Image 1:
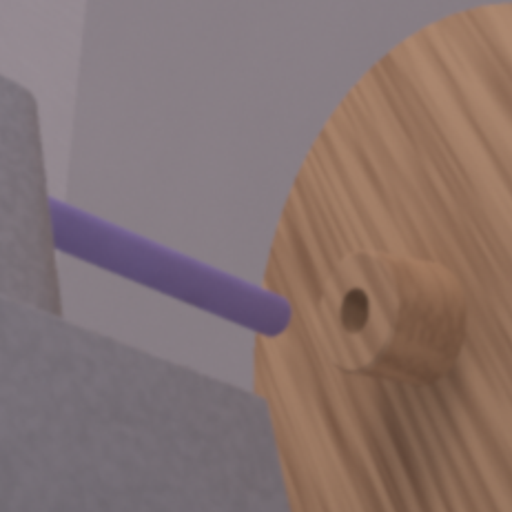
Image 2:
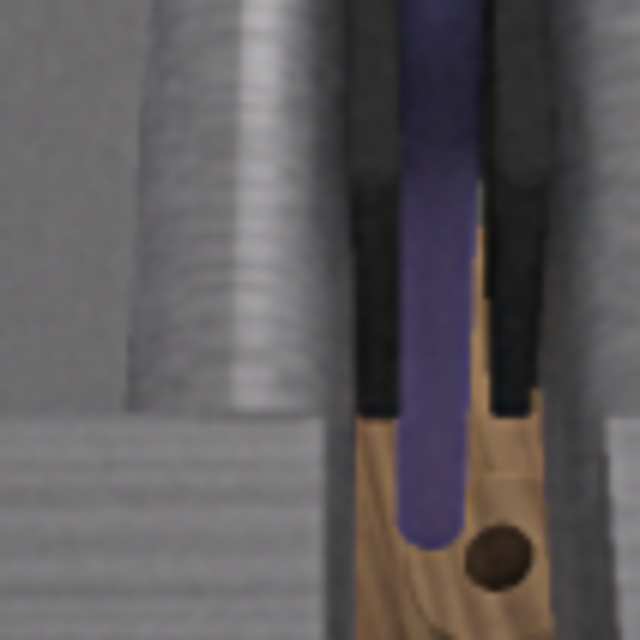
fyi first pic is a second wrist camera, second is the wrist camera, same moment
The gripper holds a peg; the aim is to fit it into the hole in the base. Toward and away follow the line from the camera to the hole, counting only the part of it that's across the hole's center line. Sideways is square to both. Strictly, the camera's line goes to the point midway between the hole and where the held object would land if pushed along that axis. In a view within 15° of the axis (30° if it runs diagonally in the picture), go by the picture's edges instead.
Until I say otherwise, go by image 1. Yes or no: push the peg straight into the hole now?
No. Swing the peg's back end 10 deg toward the bottom of the picture and 13 deg further from the camera, pivoting on its tip. Shift the peg 2.2 mm toward the top of the picture and 1.7 mm nearer to the camera. Then push it straight in.
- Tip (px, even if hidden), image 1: [277, 317]
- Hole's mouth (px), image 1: [354, 310]
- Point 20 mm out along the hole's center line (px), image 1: [192, 281]
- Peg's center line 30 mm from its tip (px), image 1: [71, 230]
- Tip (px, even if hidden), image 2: [430, 523]
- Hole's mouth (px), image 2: [499, 557]
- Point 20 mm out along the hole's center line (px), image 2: [420, 426]
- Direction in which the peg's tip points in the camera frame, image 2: [0.03, 0.62, 0.78]
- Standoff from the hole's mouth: 8.1 mm
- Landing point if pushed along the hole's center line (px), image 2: [462, 573]
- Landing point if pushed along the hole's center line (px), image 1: [342, 329]
